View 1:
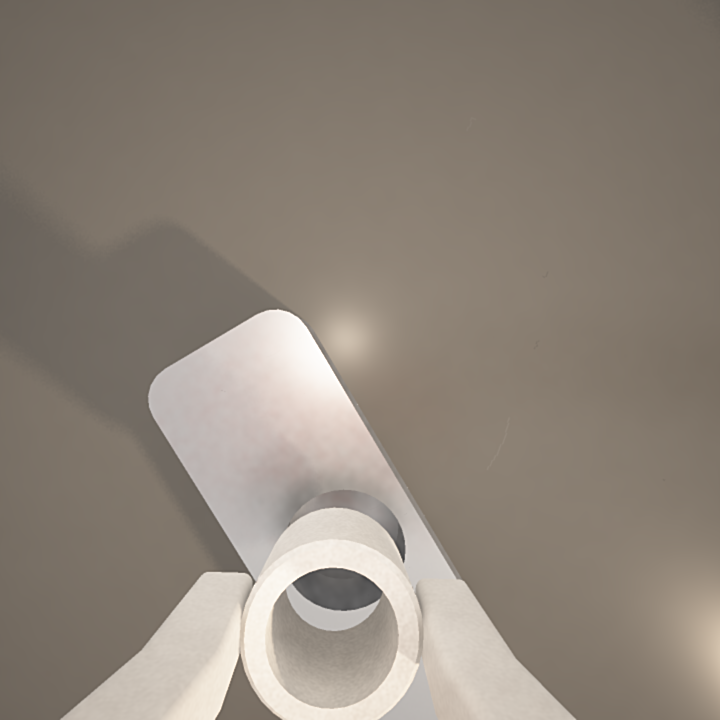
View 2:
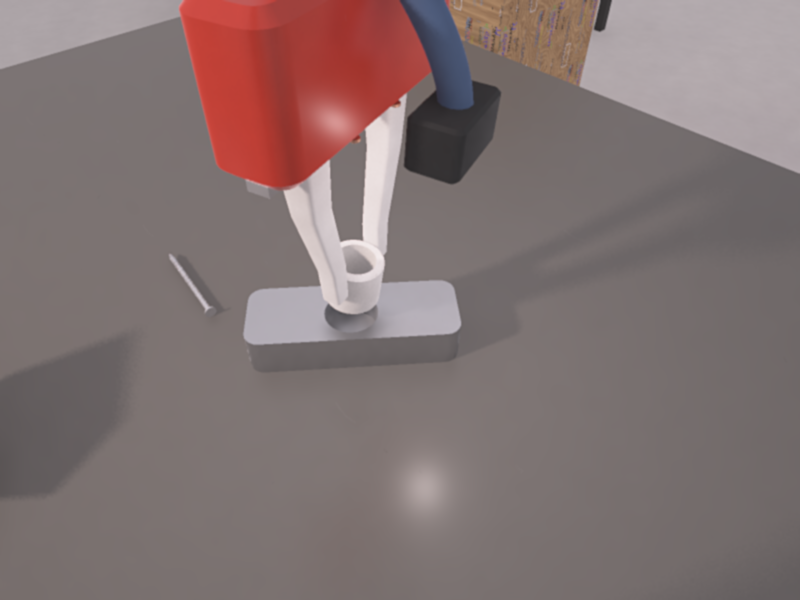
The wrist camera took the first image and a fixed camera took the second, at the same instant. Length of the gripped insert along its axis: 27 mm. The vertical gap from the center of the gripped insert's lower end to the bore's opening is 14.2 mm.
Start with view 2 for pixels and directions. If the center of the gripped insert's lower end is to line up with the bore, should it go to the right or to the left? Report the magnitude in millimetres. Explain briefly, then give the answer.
Leading end at [352, 292], bore at [351, 312]
Gap along the axis ≈ 14.2 mm
Pushed straight in, it lands at [353, 310]
Its miss has a component of 2.1 px to the right
Scale that way ≈ 1.73 px/mm
Offset = 2.1 / 1.73 = 1.2 mm
So: left, 1.2 mm
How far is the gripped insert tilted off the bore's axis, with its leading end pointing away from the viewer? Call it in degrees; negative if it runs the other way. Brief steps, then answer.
Leading end at [352, 292]
20 mm back along its center line: [354, 268]
If it were straight, that would be at [350, 266]
The difference has a component of 2.1 px toward the viewer
At about 1.25 px/mm, that's 2.1 / 1.25 = 1.7 mm
Its rear end leans asin(1.7 / 20) = 5° that way, so its leading end points away from the viewer
So: 5
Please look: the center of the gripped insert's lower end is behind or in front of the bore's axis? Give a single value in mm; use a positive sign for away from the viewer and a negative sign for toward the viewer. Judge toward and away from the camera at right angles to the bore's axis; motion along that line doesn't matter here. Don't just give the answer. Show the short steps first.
View 2: leading end at [352, 292], bore at [351, 312]
View 1: leading end at [335, 578], bore at [344, 550]
Let g be the gap along the axis, d the offset away from view 2's camera, and s the offset to the right in view 2
s ≈ 1.2 mm
In view 2 it looks 10.9 mm out along the axis: 0.69 g + 0.72 d = 10.9
In view 1 it looks -2.0 mm across the axis (right is positive): -0.84 d - 0.54 s = -2.0
Solving: g = 14.1 mm, d = 1.6 mm
So: 1.6
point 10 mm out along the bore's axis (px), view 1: [343, 569]
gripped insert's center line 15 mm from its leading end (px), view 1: [333, 606]
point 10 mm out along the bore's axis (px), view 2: [350, 300]
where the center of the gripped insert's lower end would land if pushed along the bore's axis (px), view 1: [336, 550]
